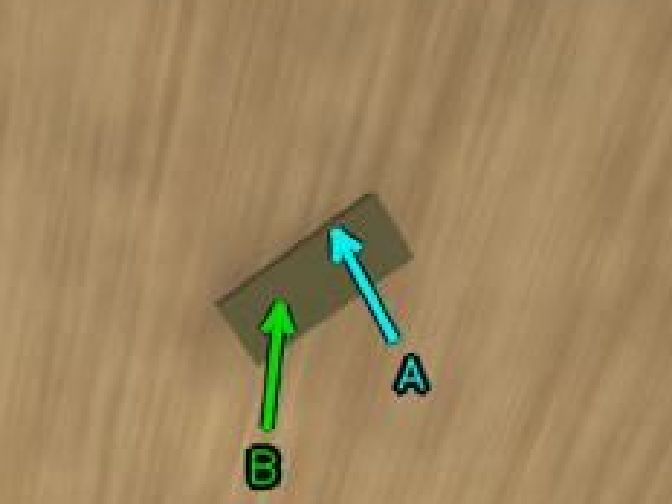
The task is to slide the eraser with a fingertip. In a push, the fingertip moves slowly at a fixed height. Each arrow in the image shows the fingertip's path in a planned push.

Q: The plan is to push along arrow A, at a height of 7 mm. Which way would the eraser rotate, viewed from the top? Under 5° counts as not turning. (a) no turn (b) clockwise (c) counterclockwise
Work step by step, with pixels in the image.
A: The push goes from [393, 338] to [336, 232].
In the image, it goes mostly up.
The center of mass is at [311, 281].
The push's line passes right of the center of mass.
Pushing up, right of the center of mass, turns it counterclockwise.
Answer: c
